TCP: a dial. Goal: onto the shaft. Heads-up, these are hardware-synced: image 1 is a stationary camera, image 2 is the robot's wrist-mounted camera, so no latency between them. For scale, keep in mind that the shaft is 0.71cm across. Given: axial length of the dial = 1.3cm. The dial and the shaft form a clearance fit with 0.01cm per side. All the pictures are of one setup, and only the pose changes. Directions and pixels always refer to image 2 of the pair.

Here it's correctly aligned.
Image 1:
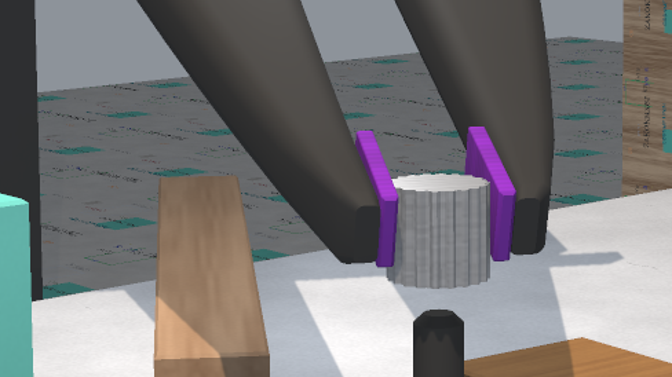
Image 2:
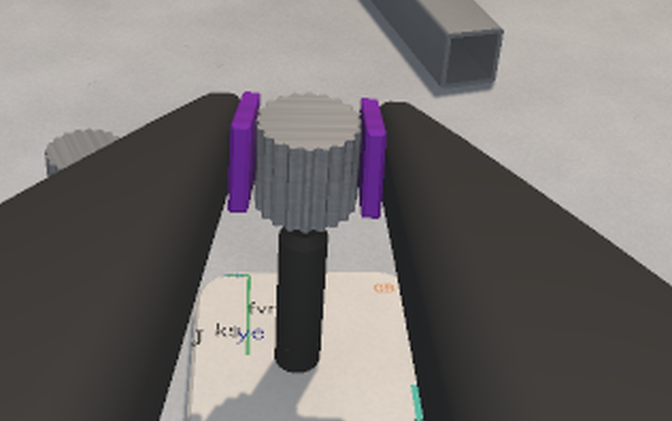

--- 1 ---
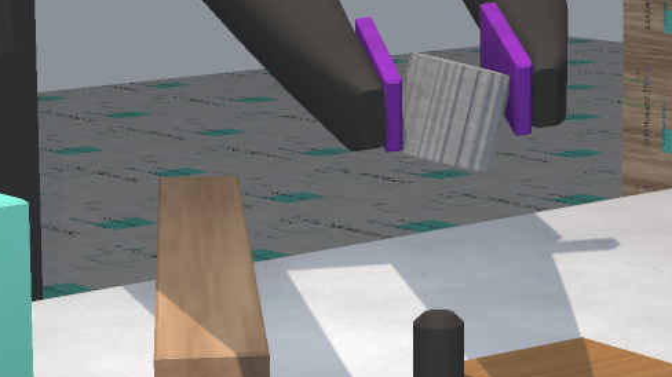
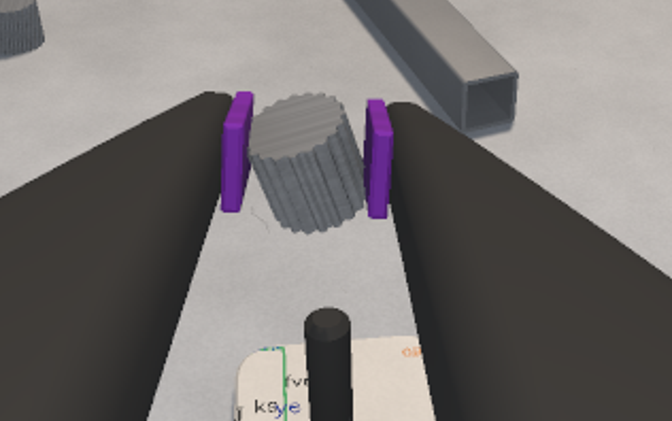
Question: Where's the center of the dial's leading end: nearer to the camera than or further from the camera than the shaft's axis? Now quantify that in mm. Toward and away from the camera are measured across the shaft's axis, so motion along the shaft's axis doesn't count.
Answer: further, 1 mm
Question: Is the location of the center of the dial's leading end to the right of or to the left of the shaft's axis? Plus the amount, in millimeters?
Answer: 0 mm
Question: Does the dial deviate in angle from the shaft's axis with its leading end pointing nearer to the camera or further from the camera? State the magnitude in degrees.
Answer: further, 2°
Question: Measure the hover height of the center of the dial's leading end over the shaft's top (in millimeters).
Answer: 22 mm
